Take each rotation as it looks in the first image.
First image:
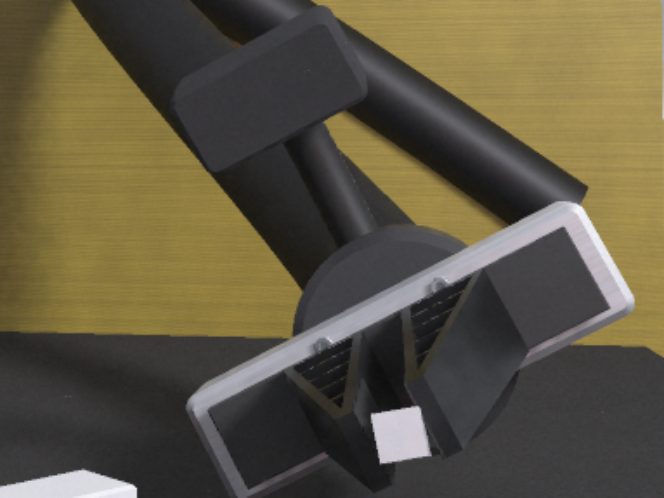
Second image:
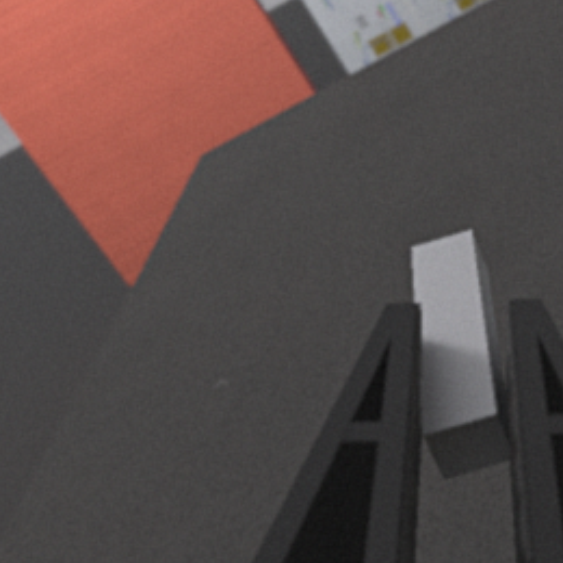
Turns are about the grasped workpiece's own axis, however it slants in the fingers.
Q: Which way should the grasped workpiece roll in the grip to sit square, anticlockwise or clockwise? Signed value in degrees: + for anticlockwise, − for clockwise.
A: 16
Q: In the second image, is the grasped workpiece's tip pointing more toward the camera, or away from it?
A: away
